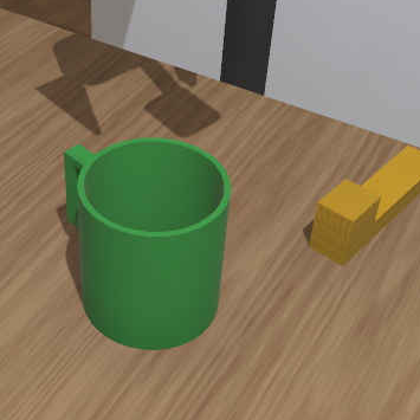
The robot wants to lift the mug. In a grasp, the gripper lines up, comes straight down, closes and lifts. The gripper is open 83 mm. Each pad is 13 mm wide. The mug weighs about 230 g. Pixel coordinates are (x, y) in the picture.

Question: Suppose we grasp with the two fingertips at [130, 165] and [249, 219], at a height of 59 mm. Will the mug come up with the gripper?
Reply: No.
